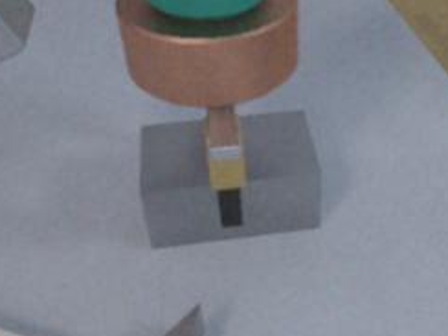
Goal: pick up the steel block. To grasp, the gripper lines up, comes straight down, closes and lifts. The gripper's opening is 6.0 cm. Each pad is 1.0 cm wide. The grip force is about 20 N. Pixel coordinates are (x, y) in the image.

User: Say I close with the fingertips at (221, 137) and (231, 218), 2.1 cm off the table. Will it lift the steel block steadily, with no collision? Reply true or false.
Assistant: true
